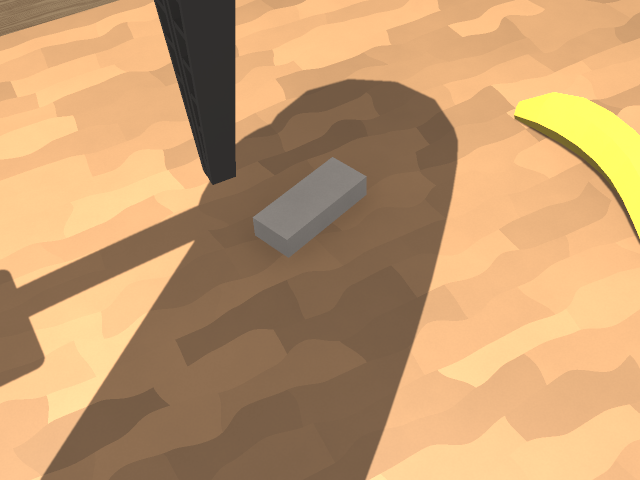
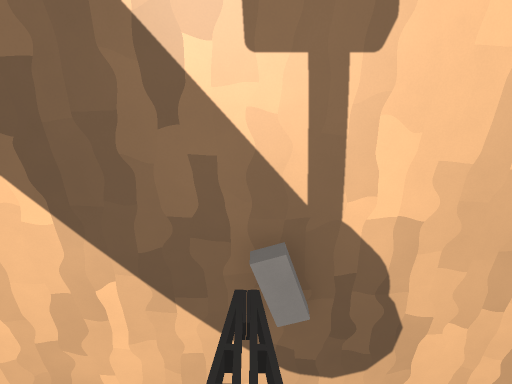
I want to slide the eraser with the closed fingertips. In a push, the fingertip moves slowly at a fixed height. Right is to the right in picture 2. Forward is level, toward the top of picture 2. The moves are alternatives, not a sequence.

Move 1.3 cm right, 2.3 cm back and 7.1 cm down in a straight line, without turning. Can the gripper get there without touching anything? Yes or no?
No

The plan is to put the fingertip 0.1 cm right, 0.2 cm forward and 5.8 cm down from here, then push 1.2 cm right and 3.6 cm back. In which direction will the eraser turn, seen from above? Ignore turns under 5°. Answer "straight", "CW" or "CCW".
straight

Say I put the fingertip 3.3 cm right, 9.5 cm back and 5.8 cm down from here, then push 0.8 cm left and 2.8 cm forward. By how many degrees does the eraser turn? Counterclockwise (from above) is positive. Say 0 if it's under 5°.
0

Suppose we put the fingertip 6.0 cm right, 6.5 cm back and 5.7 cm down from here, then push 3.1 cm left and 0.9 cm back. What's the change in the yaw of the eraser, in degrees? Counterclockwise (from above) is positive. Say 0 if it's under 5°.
-20

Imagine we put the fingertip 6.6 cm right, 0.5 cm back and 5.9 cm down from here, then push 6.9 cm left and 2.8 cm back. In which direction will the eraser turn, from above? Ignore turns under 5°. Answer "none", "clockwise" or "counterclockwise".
counterclockwise

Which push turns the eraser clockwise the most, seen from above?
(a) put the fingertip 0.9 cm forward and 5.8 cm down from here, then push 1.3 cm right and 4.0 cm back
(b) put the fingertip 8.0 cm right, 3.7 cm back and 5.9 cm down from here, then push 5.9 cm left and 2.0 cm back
(b)

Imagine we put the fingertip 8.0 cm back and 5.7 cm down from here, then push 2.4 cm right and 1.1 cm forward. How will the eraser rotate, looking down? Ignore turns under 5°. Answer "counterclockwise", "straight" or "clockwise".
counterclockwise

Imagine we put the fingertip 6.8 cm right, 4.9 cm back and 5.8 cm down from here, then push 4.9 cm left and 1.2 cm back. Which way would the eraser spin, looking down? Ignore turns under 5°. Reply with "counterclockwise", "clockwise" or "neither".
clockwise

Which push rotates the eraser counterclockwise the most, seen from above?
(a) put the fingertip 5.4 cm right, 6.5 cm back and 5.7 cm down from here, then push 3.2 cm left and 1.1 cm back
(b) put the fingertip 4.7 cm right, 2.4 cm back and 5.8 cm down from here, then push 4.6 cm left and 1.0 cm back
(b)
